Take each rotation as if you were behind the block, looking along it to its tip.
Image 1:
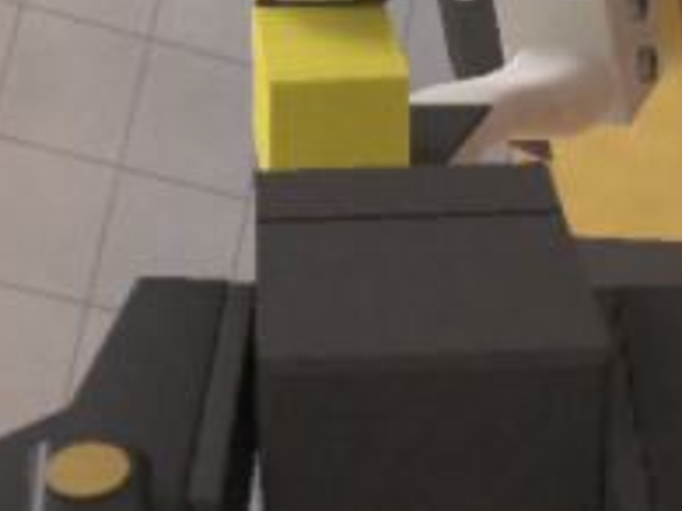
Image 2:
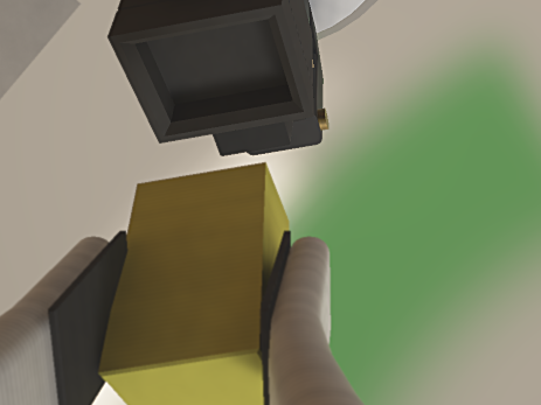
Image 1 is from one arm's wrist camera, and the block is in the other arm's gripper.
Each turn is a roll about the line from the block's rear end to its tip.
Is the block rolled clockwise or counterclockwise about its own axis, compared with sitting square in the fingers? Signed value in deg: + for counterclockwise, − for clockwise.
+10
